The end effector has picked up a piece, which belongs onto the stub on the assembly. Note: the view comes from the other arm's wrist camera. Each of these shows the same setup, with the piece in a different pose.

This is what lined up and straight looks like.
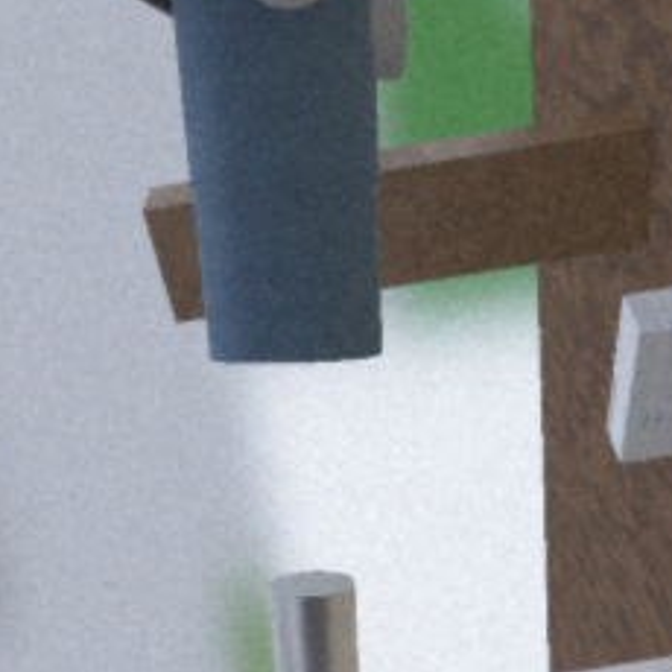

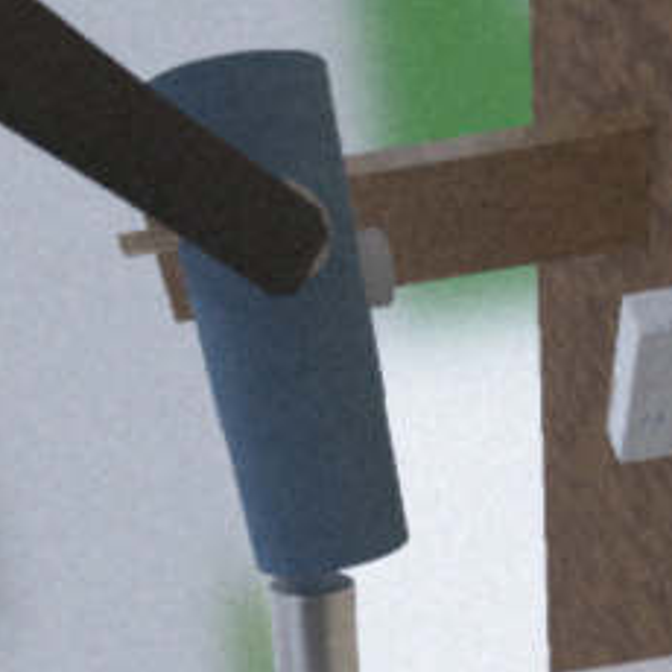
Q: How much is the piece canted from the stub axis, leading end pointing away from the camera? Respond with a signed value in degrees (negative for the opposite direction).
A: -3
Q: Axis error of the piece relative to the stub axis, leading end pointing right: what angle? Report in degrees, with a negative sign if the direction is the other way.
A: 8

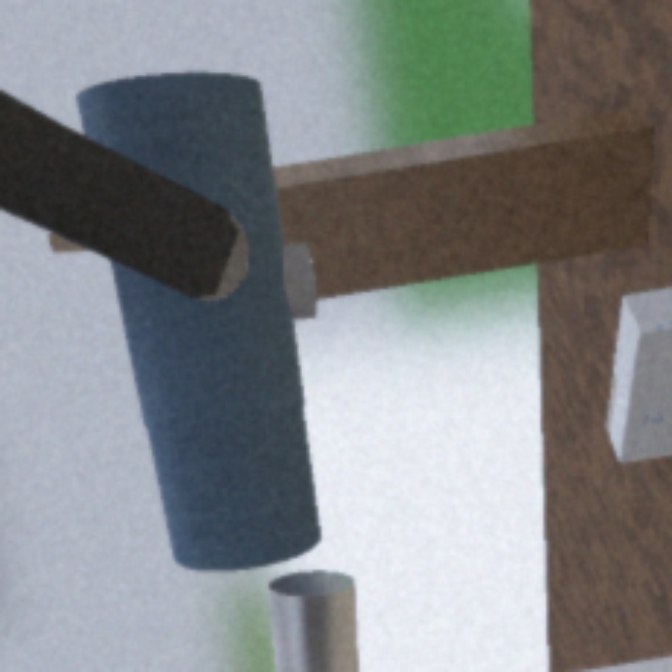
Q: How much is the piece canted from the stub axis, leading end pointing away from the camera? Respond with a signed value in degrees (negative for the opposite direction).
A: 0
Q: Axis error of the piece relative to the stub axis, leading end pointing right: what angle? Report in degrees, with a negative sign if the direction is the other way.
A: 4

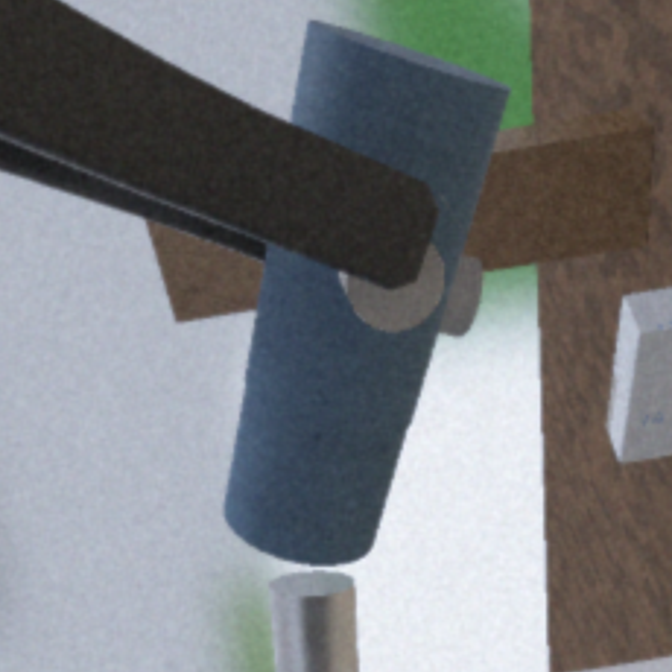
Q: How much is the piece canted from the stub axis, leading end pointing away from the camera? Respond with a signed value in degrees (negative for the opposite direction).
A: 16
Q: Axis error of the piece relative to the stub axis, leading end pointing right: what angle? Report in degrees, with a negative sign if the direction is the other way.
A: -15

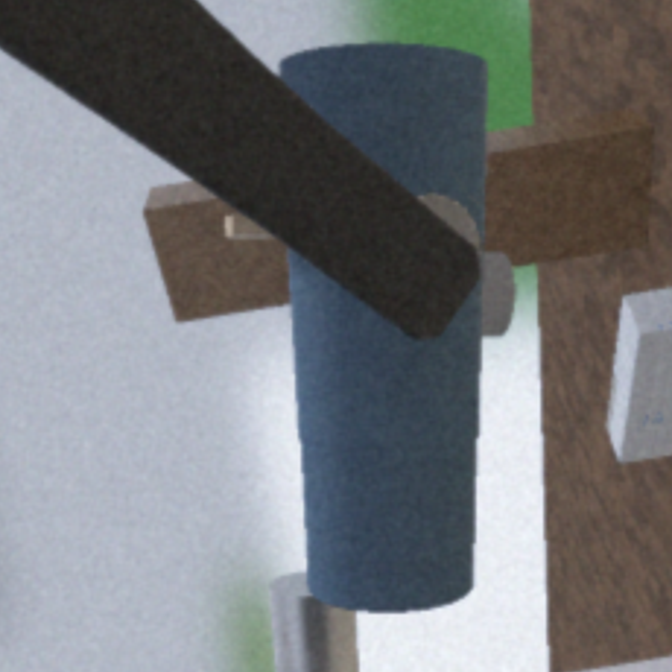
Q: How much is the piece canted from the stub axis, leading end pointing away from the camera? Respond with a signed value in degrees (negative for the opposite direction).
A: 0
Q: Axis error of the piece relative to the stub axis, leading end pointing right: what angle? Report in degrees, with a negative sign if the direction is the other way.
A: -1

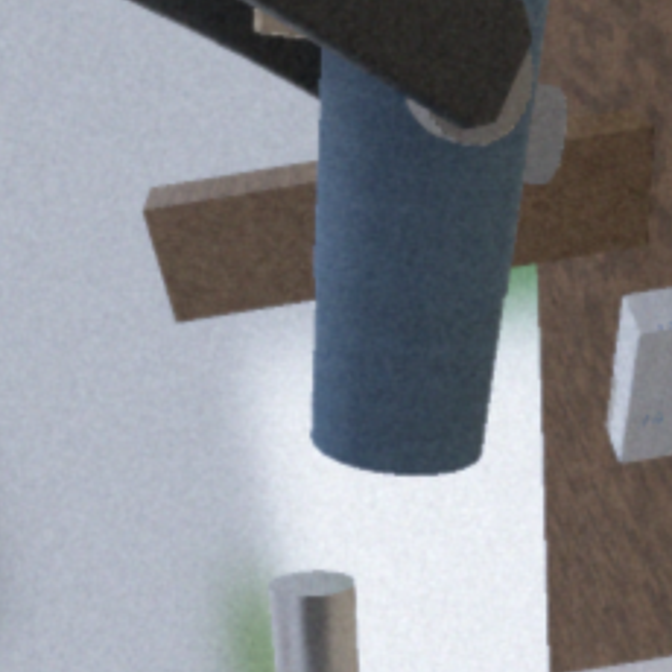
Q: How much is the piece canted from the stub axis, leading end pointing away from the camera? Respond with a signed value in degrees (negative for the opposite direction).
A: 10
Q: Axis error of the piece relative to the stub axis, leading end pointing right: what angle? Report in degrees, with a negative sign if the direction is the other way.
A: -6

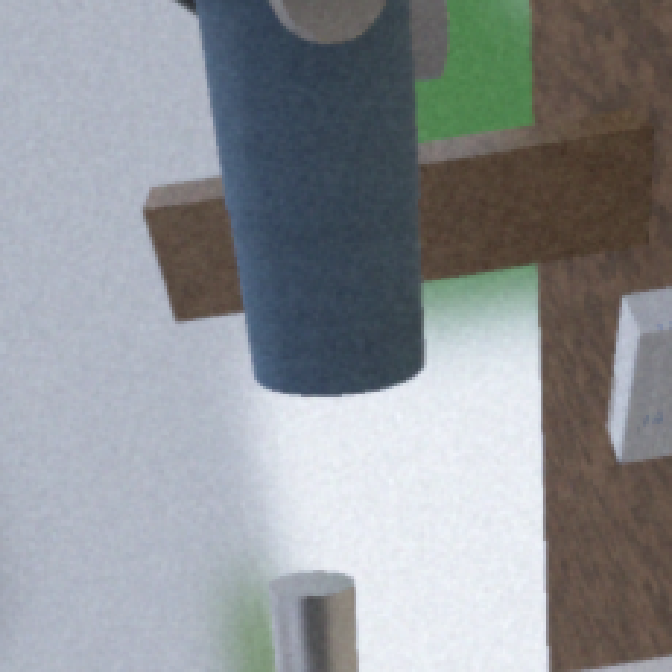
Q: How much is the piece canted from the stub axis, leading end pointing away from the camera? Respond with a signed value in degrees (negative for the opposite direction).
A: 11
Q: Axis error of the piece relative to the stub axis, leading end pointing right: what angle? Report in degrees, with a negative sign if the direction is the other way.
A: 3

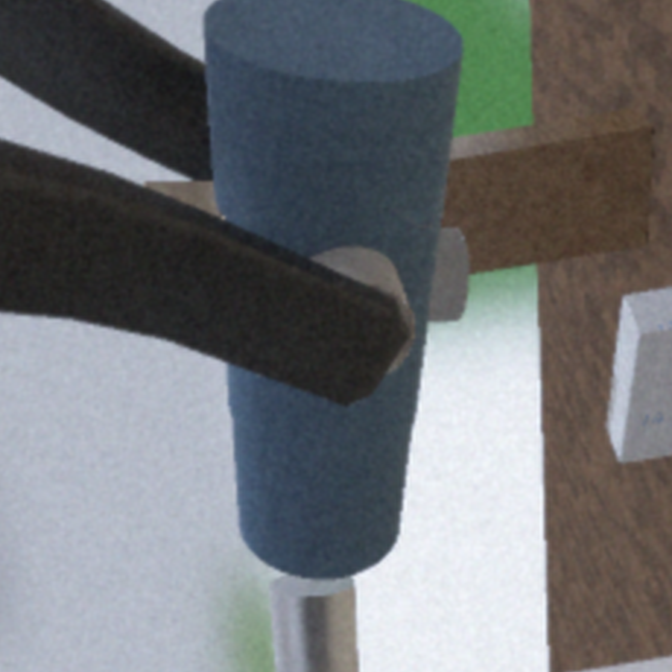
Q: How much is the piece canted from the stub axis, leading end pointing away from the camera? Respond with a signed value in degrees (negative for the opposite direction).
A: 30
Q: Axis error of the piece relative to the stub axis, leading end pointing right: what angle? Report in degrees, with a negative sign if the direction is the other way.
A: -4
